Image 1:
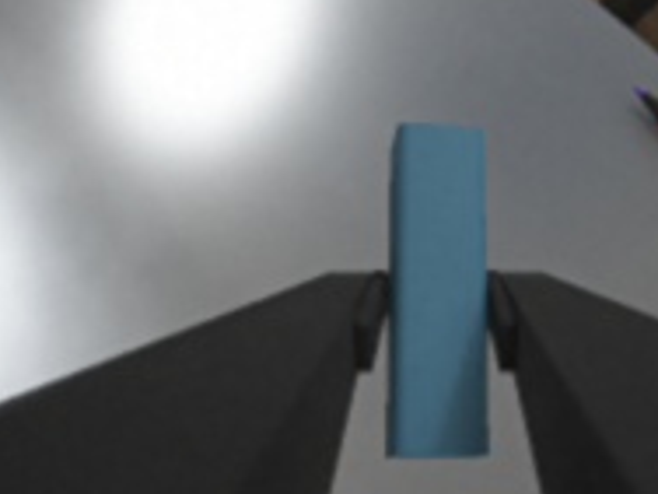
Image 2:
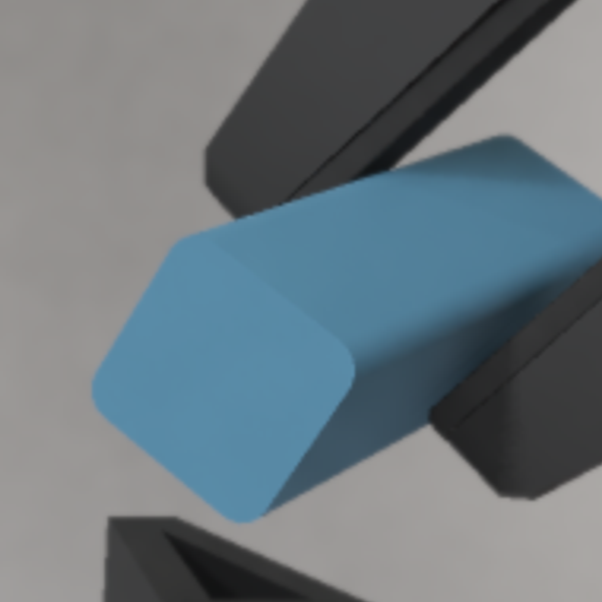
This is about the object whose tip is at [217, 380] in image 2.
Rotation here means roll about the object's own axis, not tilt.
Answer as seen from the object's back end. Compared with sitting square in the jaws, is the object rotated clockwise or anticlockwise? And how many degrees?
Clockwise, 9°
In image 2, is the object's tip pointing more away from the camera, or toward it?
Toward
